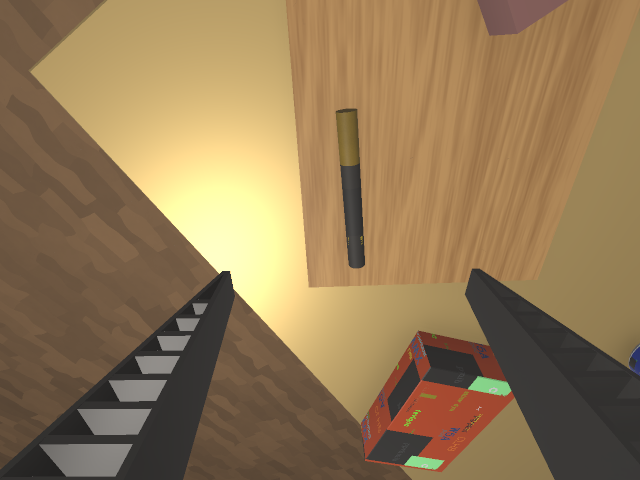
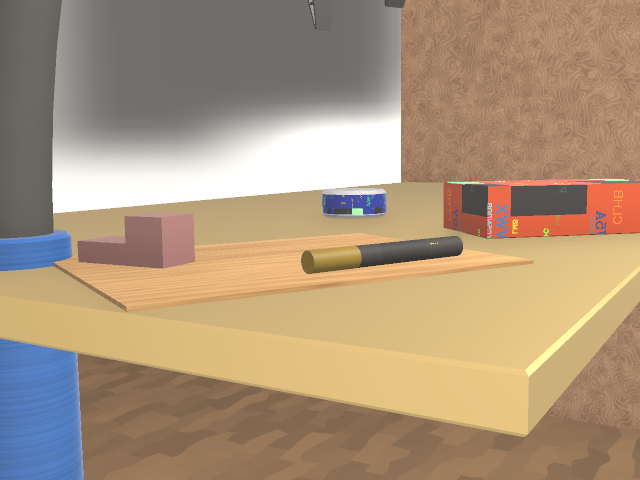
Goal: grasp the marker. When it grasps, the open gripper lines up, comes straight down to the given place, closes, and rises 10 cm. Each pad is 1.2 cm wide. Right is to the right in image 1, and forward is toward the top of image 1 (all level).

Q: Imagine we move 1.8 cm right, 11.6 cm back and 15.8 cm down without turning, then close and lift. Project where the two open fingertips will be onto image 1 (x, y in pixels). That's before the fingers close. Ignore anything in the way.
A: (305, 275) and (394, 274)

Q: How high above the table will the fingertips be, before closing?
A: 1.2 cm

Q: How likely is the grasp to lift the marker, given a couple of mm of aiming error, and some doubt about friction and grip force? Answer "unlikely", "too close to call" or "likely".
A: unlikely

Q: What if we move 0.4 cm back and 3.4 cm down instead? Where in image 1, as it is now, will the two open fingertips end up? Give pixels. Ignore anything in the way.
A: (250, 244) and (437, 242)

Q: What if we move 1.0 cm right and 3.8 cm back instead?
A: (269, 353) and (472, 351)

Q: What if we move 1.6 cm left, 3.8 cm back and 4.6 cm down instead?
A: (232, 285) and (389, 284)

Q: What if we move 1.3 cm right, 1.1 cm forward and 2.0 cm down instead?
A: (271, 231) and (487, 229)

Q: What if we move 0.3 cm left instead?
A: (225, 283) and (461, 281)

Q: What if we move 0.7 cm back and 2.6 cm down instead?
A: (248, 259) and (442, 258)

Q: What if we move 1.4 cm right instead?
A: (270, 283) and (506, 281)
